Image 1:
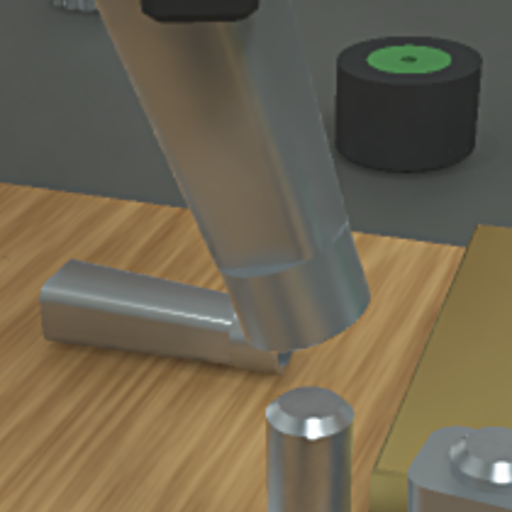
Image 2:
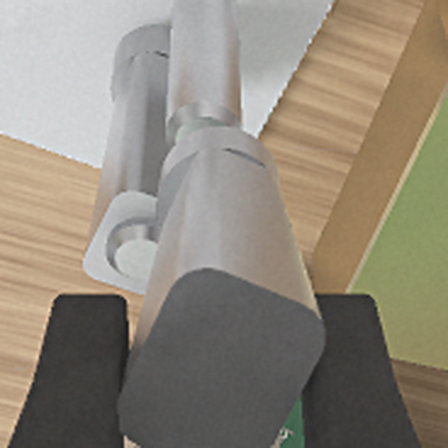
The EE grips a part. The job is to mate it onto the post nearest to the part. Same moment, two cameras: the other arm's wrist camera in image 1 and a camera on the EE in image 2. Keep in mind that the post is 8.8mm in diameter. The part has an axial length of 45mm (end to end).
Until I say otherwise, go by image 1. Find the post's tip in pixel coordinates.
(310, 402)

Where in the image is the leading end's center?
(307, 315)

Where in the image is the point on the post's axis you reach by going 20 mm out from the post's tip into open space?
(313, 214)

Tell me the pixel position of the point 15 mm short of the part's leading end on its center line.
(258, 177)

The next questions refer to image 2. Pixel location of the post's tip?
(203, 140)

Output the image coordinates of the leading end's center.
(219, 183)

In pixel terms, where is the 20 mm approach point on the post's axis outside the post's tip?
(202, 252)

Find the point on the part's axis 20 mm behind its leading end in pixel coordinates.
(219, 251)

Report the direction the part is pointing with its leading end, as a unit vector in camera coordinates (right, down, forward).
[0.01, -0.35, 0.94]

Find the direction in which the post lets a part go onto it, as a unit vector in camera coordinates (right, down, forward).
[0.00, -0.63, 0.78]

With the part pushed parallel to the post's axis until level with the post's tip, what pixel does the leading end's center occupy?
(219, 137)

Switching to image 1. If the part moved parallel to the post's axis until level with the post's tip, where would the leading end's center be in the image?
(306, 393)

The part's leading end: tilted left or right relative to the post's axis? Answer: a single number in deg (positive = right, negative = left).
18

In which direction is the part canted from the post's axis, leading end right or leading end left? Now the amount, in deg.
18 deg right

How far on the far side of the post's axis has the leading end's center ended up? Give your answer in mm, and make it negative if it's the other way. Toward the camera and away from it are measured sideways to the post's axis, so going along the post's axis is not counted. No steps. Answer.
2

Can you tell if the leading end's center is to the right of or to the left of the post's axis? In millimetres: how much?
0 mm

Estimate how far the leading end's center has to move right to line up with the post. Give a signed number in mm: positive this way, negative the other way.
0

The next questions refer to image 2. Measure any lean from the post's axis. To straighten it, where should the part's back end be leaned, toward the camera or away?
It should be leaned away from the camera.

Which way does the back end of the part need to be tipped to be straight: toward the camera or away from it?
The back end needs to be tipped away from the camera.
